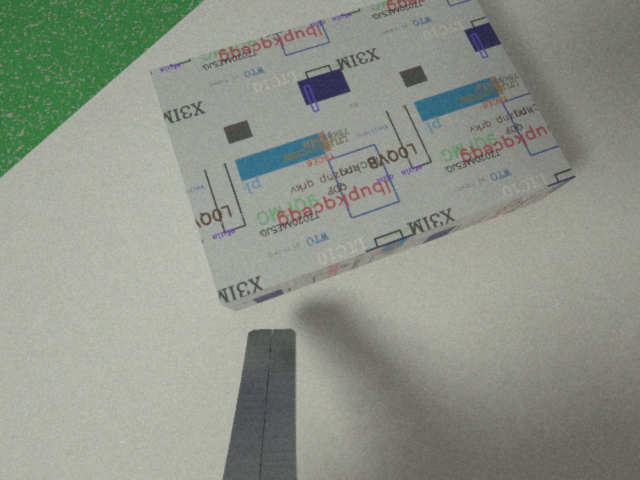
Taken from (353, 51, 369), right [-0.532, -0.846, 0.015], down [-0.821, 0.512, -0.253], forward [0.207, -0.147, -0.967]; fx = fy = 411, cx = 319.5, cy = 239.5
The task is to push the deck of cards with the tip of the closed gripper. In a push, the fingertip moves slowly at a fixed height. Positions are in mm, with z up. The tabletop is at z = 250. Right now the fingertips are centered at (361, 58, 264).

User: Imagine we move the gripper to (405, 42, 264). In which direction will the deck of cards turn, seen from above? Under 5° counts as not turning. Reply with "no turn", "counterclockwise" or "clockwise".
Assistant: clockwise

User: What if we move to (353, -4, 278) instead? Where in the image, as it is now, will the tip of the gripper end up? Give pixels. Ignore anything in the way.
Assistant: (515, 218)
